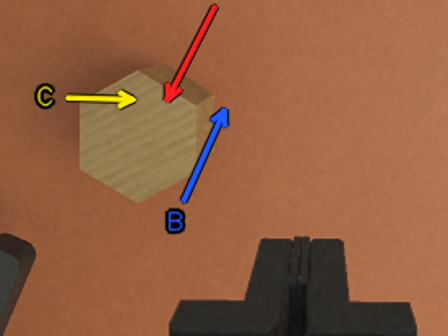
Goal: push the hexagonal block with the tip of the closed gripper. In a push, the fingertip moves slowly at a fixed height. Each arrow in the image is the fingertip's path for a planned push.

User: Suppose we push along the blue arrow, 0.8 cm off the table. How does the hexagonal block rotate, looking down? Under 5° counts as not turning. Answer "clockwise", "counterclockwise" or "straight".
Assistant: counterclockwise
